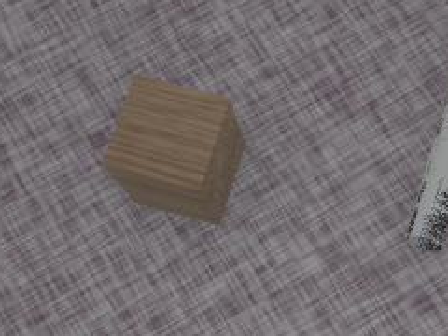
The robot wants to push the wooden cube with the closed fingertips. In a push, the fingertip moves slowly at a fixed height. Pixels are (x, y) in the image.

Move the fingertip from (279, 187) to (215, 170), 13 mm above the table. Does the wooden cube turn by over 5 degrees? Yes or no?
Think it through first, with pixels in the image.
In the image, it goes mostly left.
The center of mass is at (179, 154). Projected to the push's height, it's at (183, 161).
The push's line passes through the center of mass.
Pushing left, through the center of mass, slides it with almost no turn.
Answer: No
